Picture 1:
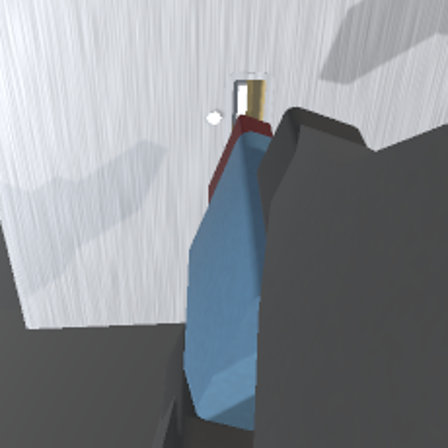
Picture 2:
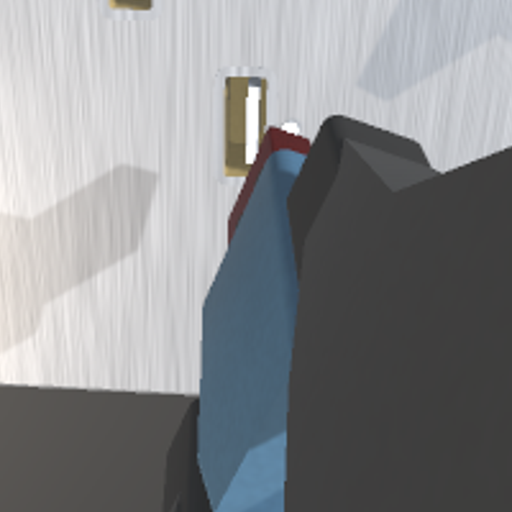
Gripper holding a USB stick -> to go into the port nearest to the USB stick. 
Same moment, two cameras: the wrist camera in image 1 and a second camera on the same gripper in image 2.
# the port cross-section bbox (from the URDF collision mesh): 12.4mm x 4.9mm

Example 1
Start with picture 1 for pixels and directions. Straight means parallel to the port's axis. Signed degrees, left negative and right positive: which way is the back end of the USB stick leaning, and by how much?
-2°
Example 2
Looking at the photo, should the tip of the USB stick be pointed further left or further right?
It should be pointed further left.
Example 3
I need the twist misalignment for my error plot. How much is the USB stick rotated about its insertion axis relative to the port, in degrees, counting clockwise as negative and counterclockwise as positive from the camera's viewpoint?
-20°
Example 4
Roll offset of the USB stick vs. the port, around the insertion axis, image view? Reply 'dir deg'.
cw 20
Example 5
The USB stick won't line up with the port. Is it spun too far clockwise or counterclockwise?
It's spun 20° too far clockwise.
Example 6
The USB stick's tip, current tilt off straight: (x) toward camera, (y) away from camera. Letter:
y
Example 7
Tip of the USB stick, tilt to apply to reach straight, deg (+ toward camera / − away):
6°
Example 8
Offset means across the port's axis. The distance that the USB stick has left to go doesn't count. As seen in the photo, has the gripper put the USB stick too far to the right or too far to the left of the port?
It has put it too far to the left.
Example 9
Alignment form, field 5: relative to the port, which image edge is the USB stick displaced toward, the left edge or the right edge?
Left edge
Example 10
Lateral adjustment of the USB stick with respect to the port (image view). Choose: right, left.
Right
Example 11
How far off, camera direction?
1.9 mm too close to the camera.
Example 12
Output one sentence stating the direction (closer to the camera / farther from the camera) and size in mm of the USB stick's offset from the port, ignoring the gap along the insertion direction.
The USB stick is 1.9 mm closer to the camera.
